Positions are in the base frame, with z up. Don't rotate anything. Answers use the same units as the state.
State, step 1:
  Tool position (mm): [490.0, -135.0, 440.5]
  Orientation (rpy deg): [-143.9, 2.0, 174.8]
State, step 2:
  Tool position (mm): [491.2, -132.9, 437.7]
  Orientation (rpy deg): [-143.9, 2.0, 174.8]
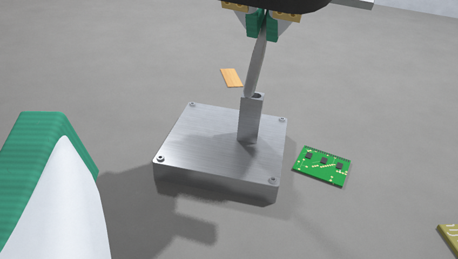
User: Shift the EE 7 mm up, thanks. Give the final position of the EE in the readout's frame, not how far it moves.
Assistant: [491.2, -132.9, 444.7]
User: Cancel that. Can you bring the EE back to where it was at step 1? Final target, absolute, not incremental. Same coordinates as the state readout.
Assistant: [490.0, -135.0, 440.5]
